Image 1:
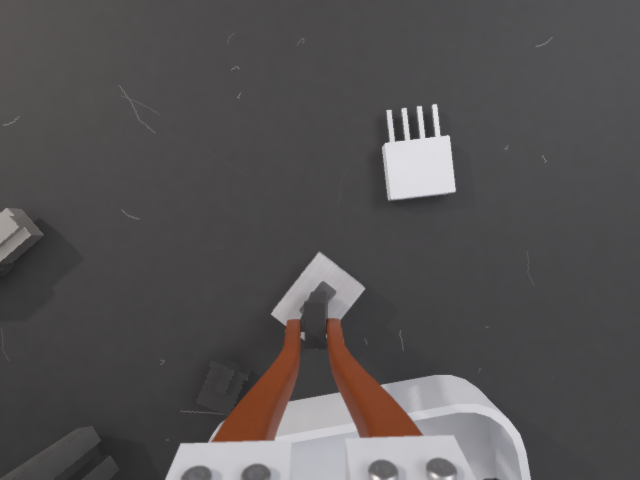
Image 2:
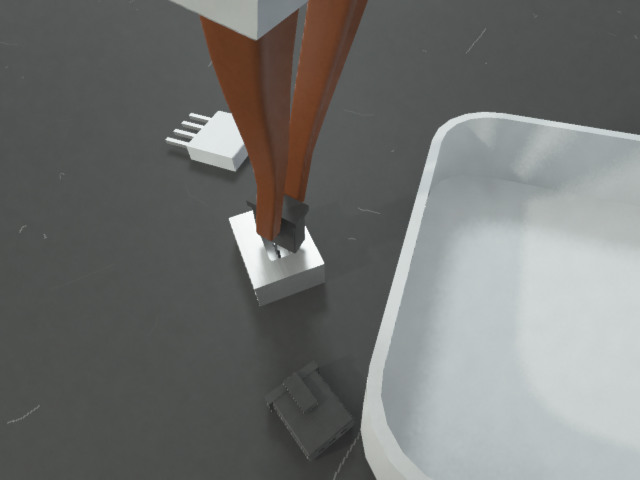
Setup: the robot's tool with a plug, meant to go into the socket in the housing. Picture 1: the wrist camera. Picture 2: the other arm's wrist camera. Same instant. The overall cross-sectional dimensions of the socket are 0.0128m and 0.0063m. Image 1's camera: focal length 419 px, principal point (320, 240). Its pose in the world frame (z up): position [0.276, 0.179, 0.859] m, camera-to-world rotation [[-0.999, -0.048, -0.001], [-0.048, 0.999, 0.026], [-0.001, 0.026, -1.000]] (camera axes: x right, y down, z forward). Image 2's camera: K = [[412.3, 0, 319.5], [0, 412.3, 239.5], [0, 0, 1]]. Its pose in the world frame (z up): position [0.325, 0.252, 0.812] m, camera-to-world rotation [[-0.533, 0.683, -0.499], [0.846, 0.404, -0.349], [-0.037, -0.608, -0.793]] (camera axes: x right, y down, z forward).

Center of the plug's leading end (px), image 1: (319, 309)
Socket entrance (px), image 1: (318, 301)
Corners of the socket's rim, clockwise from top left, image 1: (322, 279), (337, 291), (313, 322), (298, 311)
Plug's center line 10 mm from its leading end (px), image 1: (316, 320)
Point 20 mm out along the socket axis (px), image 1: (317, 314)
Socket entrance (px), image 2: (274, 239)
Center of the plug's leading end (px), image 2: (281, 236)
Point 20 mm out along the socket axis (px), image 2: (263, 187)
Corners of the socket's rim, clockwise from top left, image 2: (256, 226), (277, 219), (293, 253), (270, 261)
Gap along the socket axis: 2.2 mm
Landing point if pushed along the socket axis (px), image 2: (282, 241)
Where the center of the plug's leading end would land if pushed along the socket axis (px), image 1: (319, 308)

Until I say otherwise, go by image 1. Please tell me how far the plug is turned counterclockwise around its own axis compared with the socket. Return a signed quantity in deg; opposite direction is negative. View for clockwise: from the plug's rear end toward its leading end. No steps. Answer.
38

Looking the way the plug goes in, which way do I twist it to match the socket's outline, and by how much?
Clockwise, 38°

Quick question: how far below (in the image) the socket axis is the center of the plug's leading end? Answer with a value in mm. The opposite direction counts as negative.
2.3

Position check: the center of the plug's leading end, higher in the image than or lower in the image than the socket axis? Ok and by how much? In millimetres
2.3 mm lower

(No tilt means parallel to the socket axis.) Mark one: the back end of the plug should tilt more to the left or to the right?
right

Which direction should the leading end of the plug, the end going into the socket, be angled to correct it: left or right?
left

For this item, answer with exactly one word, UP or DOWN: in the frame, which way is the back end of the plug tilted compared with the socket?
DOWN

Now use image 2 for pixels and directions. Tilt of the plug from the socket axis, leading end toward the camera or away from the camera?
Away

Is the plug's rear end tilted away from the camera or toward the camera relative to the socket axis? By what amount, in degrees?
8° toward

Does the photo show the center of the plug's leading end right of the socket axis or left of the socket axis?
Right

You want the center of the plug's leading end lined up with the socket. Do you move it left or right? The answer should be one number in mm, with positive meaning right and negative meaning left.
-2.0
